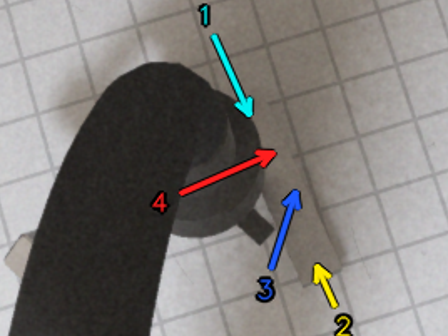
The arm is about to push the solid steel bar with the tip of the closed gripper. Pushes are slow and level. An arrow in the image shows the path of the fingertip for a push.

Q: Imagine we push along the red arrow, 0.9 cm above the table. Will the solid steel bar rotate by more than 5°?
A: Yes.
